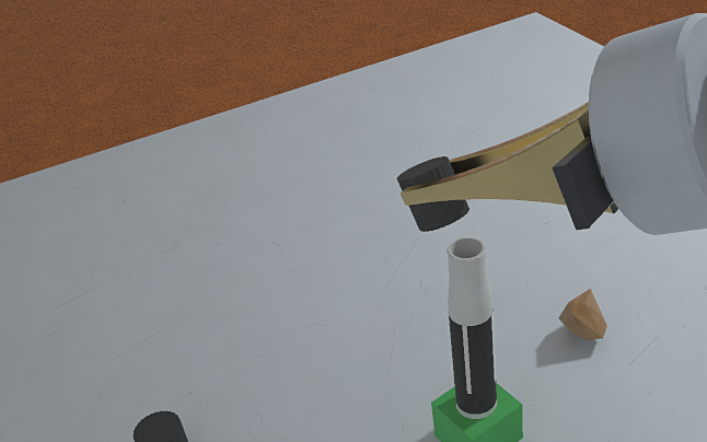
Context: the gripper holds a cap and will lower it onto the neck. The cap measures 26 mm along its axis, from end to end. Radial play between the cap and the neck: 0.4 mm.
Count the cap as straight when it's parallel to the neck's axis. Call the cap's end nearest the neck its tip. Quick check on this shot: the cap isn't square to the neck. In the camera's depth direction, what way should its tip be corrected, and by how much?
Away from the camera, 20.5°

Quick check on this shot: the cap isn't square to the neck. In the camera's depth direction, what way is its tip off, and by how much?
Toward the camera, 20.5°

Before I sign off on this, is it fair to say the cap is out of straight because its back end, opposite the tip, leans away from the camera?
Yes

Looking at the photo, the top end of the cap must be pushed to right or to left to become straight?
right

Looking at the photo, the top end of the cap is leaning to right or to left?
left

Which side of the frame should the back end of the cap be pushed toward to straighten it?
Right

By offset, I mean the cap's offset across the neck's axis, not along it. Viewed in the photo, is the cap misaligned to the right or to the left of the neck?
Left

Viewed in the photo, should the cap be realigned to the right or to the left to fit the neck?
Right

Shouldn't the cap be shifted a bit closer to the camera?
No

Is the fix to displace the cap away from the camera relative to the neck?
Yes
